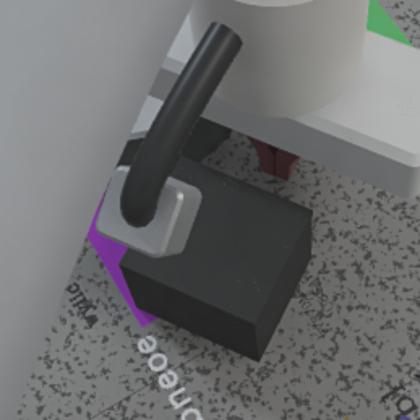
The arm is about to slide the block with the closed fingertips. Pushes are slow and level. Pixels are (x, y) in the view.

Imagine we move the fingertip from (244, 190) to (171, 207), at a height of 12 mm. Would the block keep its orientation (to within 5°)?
No.
